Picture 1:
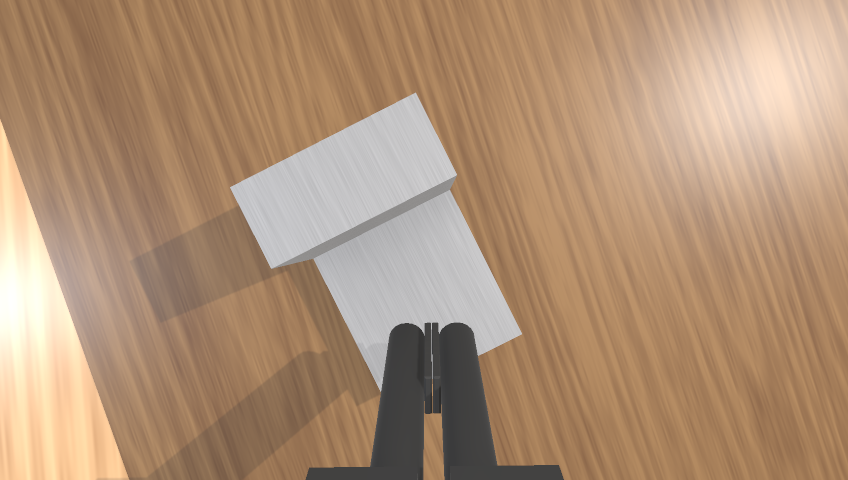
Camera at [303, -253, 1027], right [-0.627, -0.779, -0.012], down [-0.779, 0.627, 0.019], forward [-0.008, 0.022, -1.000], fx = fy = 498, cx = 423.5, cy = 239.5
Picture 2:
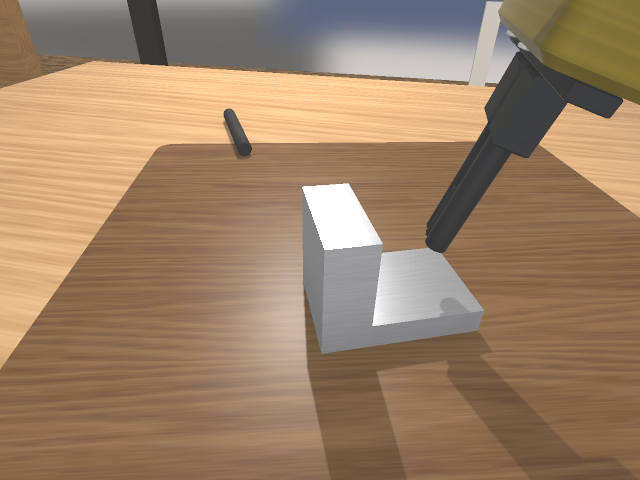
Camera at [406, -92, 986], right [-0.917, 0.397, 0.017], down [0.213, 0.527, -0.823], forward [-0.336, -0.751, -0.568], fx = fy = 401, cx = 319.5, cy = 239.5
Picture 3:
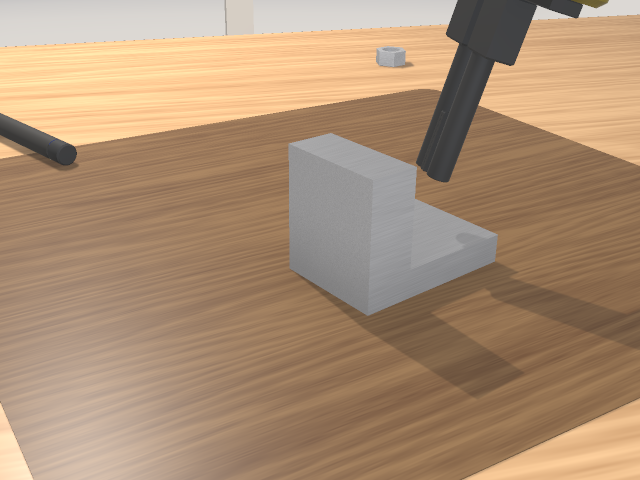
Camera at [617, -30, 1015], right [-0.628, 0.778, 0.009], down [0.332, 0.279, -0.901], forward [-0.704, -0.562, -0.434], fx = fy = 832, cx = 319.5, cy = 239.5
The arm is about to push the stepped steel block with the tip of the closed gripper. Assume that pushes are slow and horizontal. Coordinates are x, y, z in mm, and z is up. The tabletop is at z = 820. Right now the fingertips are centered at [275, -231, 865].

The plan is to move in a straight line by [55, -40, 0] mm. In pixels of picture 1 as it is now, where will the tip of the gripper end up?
[420, 128]

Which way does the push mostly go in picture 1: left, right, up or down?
up

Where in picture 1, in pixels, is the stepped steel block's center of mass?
[382, 230]

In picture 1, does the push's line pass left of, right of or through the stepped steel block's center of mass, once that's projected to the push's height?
Right of it

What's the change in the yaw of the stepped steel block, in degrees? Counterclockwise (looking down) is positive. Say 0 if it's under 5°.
22
